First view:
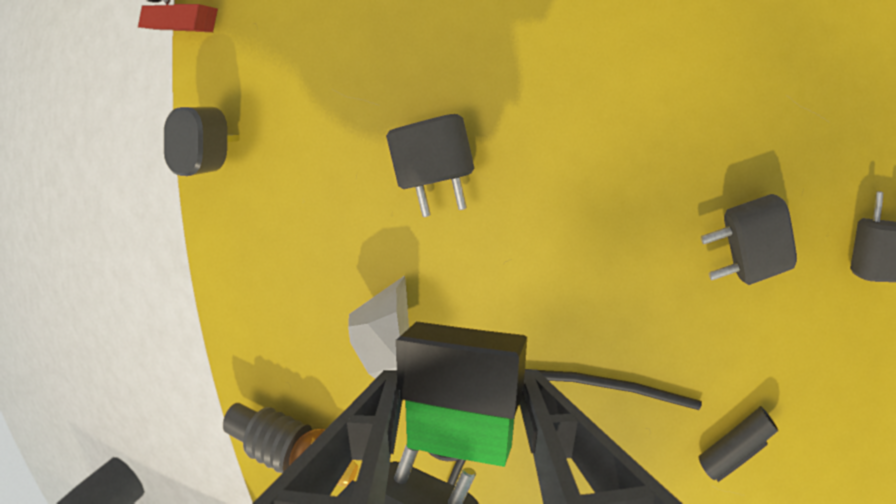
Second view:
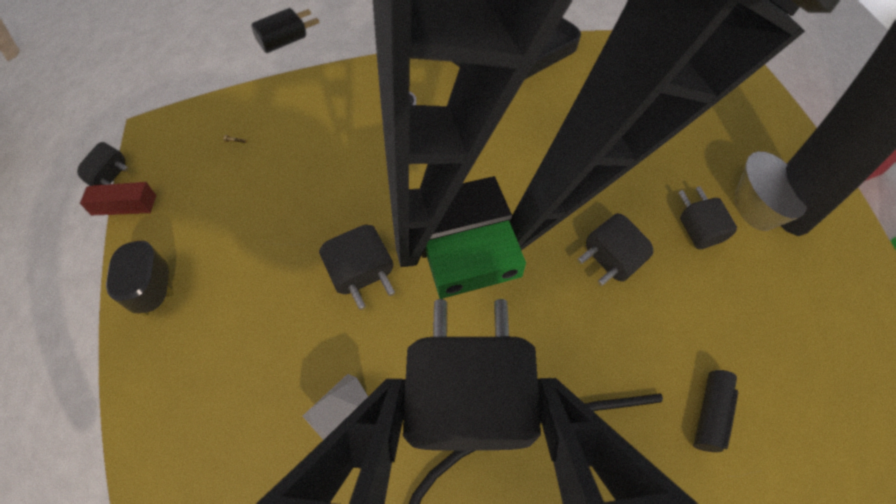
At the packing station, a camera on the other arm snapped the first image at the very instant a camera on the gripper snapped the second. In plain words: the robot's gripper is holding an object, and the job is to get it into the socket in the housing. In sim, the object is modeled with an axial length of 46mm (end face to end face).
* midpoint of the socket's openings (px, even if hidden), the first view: [459, 447]
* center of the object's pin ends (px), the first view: [441, 458]
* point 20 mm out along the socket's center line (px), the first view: [458, 496]
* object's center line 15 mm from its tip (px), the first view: [427, 490]
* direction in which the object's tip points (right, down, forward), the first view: [0.30, -0.93, -0.22]
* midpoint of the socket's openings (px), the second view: [482, 281]
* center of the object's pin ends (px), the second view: [470, 301]
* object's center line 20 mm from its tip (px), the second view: [471, 360]
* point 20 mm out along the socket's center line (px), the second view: [502, 337]
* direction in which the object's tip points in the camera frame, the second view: [0.01, -0.82, 0.57]
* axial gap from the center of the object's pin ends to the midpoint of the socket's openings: 5.6 mm
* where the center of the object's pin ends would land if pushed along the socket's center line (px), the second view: [465, 286]
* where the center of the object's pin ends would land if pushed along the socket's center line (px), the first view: [441, 444]
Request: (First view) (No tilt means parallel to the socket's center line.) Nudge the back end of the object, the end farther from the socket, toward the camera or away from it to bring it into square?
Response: Toward the camera
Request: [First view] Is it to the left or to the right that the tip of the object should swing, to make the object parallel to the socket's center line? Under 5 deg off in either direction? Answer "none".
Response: left
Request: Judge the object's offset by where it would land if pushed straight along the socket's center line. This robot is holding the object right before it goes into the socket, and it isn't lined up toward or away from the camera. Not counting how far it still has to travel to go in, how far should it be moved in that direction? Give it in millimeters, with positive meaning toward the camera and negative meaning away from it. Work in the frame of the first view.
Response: +1.8 mm
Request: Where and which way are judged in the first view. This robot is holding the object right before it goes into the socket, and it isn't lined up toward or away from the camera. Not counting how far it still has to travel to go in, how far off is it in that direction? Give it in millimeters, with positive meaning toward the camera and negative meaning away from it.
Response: -1.8 mm
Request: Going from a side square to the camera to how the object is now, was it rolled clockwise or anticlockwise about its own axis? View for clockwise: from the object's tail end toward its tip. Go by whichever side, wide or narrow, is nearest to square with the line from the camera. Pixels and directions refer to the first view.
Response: anticlockwise
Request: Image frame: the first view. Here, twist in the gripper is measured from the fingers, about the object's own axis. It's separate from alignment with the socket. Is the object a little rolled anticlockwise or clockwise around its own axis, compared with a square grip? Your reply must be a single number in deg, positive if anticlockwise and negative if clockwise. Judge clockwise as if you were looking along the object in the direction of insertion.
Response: 0
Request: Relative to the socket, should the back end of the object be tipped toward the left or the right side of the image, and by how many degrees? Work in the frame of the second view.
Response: Toward the right side, 16 degrees
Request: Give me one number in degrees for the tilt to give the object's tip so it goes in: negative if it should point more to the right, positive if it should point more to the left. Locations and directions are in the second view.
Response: +16°
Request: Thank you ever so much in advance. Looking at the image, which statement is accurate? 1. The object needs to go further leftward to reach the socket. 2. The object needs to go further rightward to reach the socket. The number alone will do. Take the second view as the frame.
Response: 2
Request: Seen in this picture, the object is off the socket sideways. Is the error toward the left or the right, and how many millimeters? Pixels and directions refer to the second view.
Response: Toward the left, 5.6 mm
